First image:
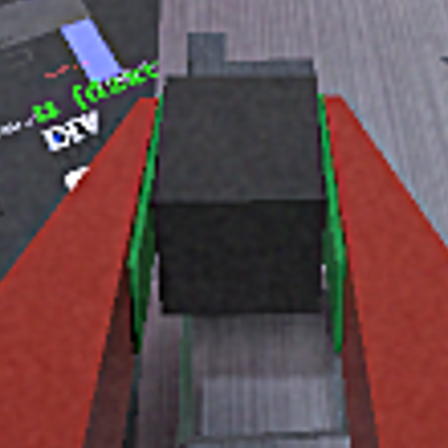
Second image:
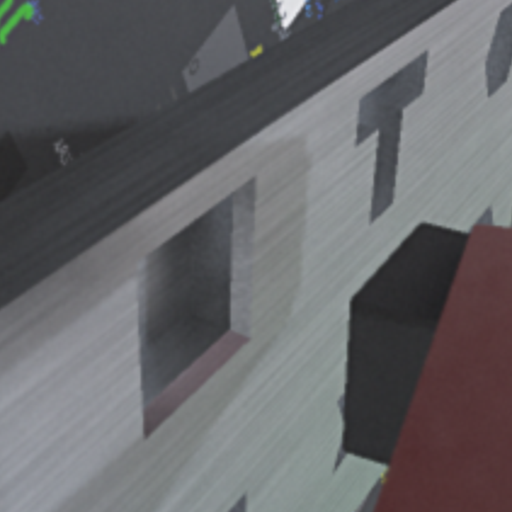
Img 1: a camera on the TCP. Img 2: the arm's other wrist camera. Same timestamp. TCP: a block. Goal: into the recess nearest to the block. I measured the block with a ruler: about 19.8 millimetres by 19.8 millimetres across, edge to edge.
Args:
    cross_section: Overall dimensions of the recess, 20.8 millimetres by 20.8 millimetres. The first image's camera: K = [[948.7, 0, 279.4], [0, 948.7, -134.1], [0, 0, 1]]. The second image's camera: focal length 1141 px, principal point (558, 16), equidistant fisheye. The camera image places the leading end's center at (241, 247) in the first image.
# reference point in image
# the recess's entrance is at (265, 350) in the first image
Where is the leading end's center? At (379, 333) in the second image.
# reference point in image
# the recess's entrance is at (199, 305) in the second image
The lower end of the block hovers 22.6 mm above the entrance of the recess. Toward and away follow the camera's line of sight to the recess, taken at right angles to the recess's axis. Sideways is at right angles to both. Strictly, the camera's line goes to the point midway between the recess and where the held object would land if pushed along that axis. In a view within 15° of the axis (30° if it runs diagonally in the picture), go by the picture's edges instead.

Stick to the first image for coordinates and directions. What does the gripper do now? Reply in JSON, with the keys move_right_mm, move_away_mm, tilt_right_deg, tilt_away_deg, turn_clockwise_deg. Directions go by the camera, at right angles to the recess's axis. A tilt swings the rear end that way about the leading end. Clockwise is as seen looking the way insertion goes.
{"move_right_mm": 4.2, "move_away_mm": -1.4, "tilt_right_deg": 2, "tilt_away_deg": -2, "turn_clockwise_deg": -2}

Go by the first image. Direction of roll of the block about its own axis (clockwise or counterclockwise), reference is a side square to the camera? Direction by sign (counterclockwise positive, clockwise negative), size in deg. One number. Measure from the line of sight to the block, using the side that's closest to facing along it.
-1
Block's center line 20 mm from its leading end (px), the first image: (240, 144)
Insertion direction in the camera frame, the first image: [-0.05, 0.82, 0.56]
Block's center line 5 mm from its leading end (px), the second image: (421, 345)
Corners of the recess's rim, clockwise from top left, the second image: (147, 270), (247, 195), (243, 334), (152, 418)
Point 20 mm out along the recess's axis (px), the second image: (349, 362)
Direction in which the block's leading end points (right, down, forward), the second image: [-0.96, -0.19, 0.21]
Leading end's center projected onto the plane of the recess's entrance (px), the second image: (208, 270)
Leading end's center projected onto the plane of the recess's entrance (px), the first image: (237, 339)

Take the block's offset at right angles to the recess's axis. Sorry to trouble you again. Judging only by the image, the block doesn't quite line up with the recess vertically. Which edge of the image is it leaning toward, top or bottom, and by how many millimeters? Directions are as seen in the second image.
Top, 4.3 mm

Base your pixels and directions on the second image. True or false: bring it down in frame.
True
